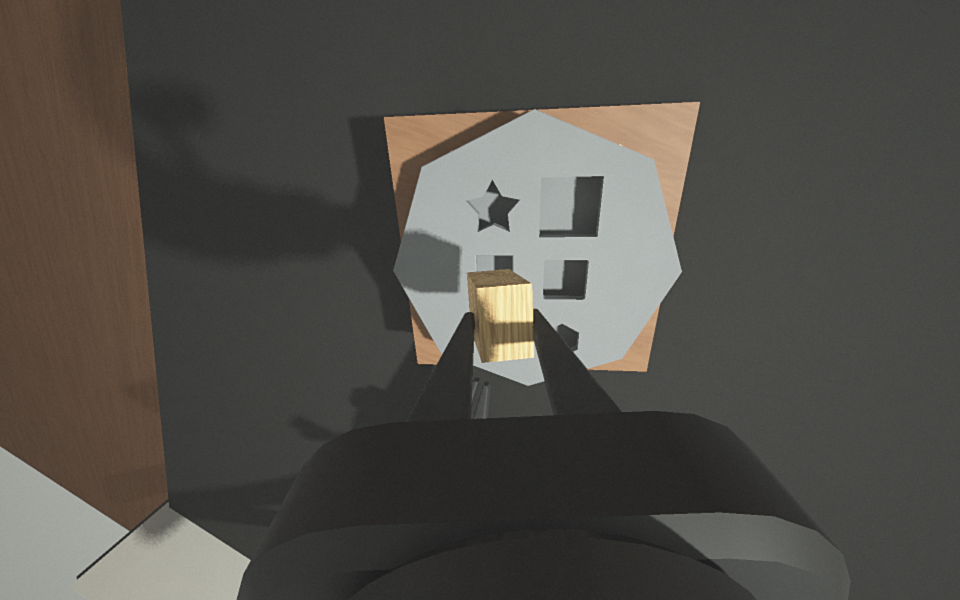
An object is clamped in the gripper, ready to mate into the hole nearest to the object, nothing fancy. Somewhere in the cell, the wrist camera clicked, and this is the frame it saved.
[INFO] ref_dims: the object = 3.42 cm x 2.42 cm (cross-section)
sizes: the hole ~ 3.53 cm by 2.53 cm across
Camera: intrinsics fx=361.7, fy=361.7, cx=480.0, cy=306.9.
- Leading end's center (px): (489, 300)
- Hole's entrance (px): (494, 279)
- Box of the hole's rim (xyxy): [475, 255, 512, 302]
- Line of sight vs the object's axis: 15 degrees
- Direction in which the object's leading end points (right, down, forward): [-0.12, -0.23, 0.97]
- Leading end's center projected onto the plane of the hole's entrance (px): (496, 269)
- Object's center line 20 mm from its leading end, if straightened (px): (486, 316)
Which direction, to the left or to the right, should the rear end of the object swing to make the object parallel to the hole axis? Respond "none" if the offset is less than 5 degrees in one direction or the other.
Left
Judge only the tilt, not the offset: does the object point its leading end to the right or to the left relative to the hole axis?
Left
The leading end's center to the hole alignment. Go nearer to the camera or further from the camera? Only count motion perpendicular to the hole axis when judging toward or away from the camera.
Further
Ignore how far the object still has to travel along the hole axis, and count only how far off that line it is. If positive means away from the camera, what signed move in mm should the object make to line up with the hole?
+7.4 mm
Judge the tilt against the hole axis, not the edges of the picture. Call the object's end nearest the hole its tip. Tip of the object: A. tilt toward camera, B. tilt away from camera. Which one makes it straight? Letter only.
A
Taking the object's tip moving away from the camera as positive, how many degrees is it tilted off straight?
15°
